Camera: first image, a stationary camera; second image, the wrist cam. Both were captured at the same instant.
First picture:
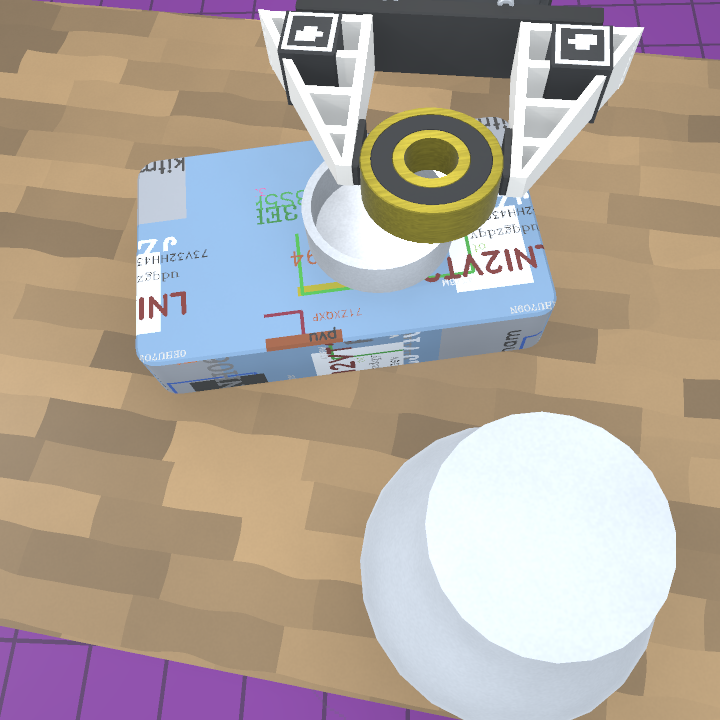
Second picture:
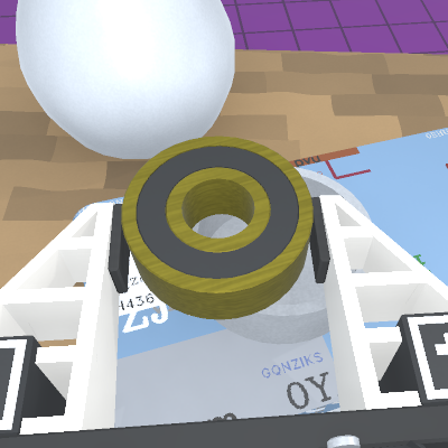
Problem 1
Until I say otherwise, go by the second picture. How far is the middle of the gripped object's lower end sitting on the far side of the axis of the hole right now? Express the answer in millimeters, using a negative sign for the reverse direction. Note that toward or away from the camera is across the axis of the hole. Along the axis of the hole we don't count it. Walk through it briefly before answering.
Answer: The second picture: leading end at [221, 241], hole at [281, 233]
The first picture: leading end at [428, 189], hole at [378, 202]
Let g be the gap along the axis, d the offset away from the second picture's camera, and s the offset to the right in the second picture
s ≈ -14.1 mm
In the second picture it looks -2.9 mm out along the axis: 0.63 g + 0.77 d + 0.07 s = -2.9
In the first picture it looks 3.0 mm out along the axis: 0.59 g - 0.79 d + 0.19 s = 3.0
Solving: g = 3.0 mm, d = -4.9 mm
=> -4.9

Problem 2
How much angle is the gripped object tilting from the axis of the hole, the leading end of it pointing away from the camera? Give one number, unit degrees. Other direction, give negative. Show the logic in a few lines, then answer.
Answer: If it were straight, the gripped object would be seen about 38° from end-on
It's seen about 33° from end-on
Its upper end leans 38 - 33 = 5° nearer to the camera, so its leading end points further from the camera
=> +5
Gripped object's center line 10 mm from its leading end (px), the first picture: [430, 164]
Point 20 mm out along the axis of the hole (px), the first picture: [376, 157]
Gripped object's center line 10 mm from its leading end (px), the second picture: [219, 215]
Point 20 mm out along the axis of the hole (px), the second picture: [287, 171]
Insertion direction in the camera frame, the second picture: [-0.05, 0.51, 0.86]
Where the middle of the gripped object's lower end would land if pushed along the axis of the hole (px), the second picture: [221, 249]
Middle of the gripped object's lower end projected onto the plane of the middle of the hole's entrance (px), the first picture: [428, 195]
